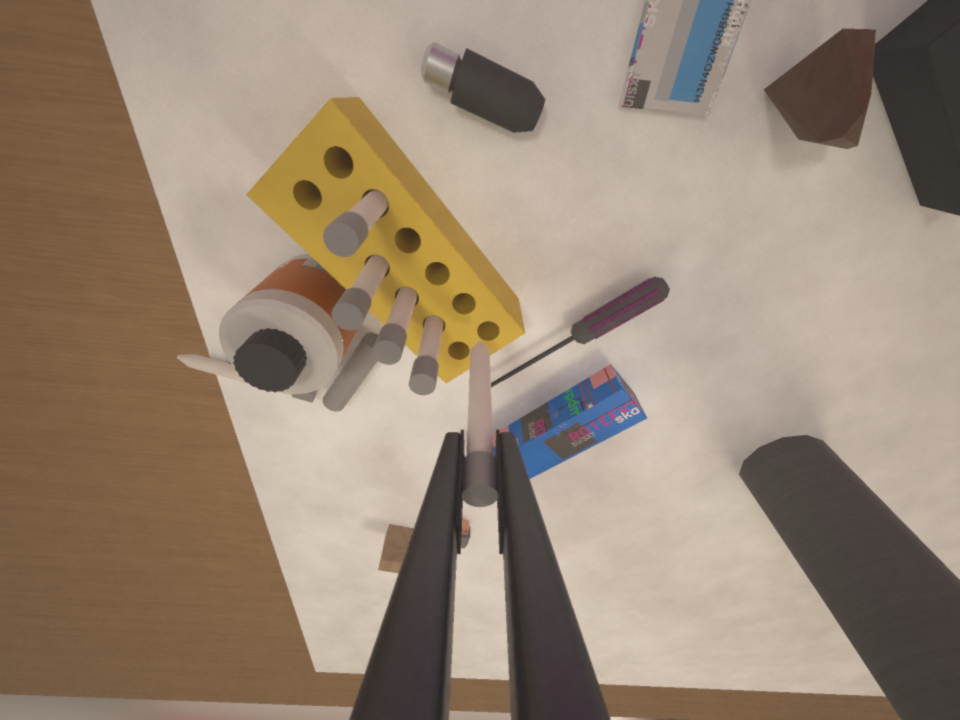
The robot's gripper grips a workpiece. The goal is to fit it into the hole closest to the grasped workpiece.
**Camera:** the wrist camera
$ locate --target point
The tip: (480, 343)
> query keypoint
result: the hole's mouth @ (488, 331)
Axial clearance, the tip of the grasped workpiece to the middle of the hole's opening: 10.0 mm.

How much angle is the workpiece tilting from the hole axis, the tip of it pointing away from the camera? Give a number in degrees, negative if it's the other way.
0
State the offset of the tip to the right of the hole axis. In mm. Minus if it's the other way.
-4.0
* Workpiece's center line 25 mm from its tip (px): (480, 376)
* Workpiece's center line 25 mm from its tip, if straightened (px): (480, 376)
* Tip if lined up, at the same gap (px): (488, 342)
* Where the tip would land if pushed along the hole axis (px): (480, 332)
